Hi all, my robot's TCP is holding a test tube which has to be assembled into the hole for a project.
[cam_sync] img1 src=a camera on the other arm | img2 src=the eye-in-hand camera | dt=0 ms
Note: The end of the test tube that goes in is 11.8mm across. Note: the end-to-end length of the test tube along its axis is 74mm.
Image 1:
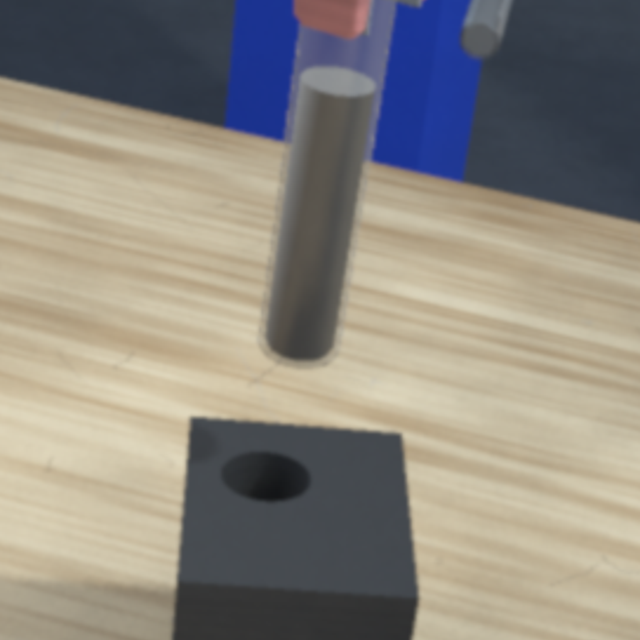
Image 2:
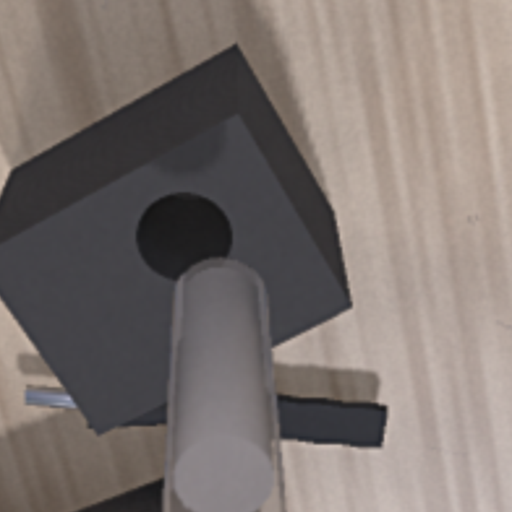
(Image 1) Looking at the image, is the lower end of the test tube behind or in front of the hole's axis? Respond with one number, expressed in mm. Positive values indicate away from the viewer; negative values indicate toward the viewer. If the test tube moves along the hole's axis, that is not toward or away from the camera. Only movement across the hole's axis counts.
4.4
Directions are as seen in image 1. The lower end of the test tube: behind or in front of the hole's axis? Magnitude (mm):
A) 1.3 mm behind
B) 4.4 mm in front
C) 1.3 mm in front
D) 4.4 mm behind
D
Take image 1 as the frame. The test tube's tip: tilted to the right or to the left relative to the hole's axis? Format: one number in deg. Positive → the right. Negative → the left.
-2
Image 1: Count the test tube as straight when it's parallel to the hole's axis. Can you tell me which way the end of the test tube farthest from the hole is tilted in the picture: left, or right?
Right
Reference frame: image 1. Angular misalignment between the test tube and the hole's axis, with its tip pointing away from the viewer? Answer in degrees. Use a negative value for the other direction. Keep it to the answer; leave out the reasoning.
0
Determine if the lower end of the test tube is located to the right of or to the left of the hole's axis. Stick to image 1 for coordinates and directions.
Right
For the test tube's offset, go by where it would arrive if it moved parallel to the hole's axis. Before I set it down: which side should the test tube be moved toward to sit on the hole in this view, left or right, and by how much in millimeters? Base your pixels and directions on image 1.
Left, 2.5 millimeters
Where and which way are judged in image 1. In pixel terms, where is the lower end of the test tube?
(297, 350)
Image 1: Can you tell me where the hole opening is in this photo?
(266, 476)
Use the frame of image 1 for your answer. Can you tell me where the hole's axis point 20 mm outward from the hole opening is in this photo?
(279, 357)
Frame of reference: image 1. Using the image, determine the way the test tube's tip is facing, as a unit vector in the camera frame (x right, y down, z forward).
[-0.16, 0.84, 0.51]
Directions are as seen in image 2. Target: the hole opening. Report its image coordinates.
(184, 237)
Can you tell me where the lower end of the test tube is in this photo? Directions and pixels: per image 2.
(220, 297)
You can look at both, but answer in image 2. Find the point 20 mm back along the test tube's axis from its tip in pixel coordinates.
(221, 375)
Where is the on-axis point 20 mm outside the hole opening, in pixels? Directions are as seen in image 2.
(179, 298)
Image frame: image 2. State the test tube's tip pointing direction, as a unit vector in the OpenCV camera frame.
[-0.02, -0.46, 0.89]
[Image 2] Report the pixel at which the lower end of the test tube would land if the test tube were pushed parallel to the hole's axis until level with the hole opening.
(221, 239)
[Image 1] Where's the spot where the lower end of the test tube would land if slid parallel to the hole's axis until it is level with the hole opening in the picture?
(285, 462)
